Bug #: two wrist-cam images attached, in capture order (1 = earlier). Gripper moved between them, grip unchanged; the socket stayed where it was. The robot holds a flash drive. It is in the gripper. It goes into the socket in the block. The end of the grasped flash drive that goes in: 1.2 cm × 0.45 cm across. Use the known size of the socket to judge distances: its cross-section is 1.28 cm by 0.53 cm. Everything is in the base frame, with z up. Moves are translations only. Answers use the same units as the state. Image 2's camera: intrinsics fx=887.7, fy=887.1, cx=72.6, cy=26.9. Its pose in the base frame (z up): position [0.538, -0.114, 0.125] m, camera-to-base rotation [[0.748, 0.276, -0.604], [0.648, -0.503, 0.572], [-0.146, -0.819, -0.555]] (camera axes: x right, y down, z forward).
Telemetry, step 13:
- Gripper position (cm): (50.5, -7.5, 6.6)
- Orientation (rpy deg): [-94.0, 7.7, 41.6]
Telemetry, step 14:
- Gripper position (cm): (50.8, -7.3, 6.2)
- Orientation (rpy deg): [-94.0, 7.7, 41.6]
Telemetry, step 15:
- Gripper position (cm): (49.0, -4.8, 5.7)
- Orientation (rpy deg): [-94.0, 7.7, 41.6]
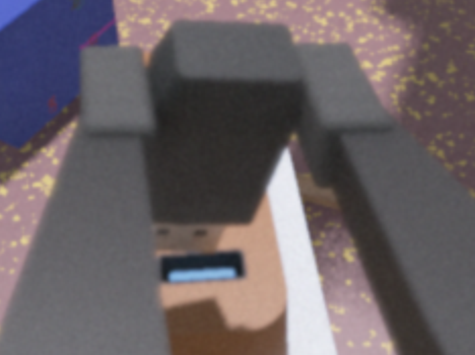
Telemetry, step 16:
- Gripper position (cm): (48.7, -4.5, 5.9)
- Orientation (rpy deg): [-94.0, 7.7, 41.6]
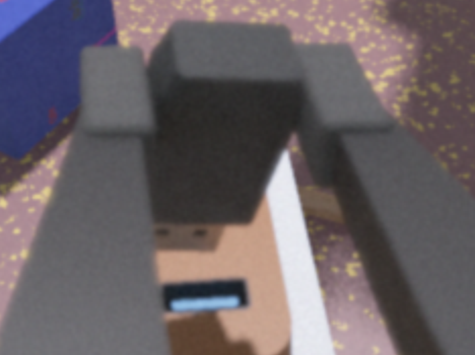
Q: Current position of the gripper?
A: (48.7, -4.5, 5.9)
